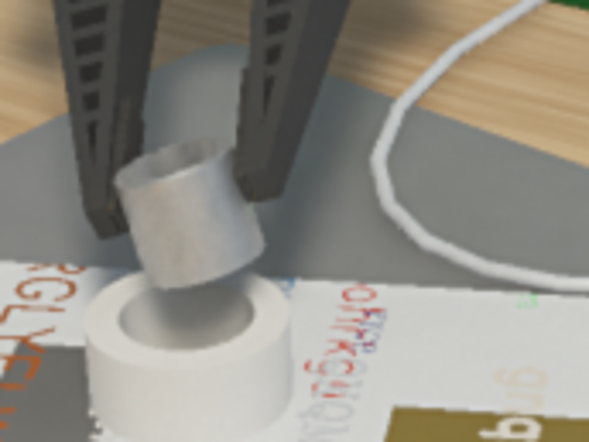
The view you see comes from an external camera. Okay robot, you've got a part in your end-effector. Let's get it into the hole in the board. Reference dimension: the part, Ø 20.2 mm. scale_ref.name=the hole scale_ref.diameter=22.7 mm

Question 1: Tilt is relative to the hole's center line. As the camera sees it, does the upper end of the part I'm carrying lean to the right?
No
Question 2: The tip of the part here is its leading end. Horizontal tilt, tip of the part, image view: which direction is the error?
Right
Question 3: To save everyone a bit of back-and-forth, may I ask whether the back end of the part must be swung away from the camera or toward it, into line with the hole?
Toward
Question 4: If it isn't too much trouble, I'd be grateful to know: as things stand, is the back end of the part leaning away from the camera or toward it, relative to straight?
Away
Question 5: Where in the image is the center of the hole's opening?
[186, 315]
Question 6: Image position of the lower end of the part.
[206, 262]
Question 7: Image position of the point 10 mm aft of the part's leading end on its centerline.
[187, 206]
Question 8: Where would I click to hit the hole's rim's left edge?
[117, 319]
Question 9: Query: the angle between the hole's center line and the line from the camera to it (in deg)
59
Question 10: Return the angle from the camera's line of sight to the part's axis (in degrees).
73
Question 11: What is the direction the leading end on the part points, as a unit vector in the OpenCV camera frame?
[0.30, 0.89, 0.34]
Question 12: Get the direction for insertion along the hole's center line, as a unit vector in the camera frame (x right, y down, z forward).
[0.04, 0.84, 0.54]
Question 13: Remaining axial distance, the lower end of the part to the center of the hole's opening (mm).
7.8 mm
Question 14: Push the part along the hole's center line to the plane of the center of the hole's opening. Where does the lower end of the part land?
[208, 303]
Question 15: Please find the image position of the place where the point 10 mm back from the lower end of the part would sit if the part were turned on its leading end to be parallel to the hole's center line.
[202, 209]
